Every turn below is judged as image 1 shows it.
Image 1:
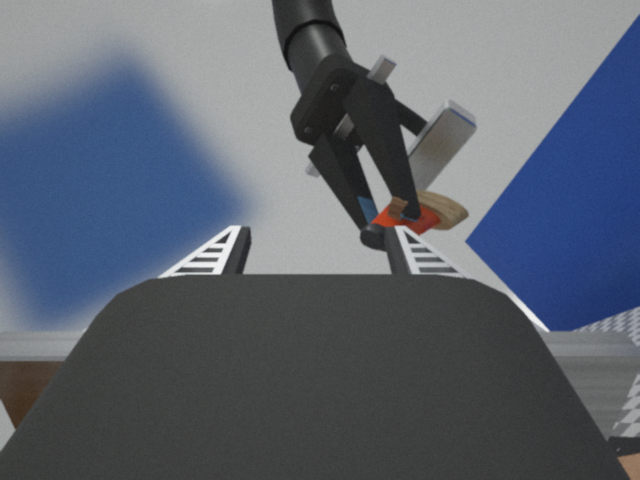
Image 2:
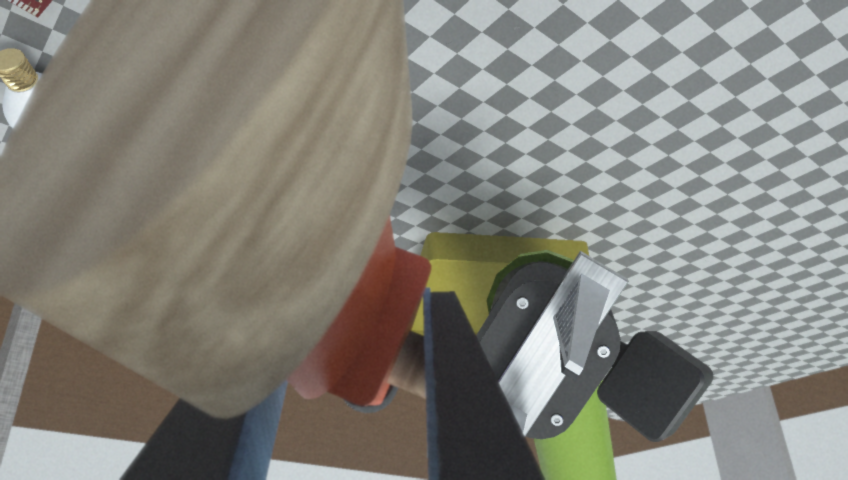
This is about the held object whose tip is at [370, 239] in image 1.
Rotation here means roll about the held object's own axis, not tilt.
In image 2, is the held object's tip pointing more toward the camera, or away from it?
Away
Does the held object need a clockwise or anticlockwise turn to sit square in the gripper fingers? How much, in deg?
24° clockwise
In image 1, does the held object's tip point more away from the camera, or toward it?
Toward
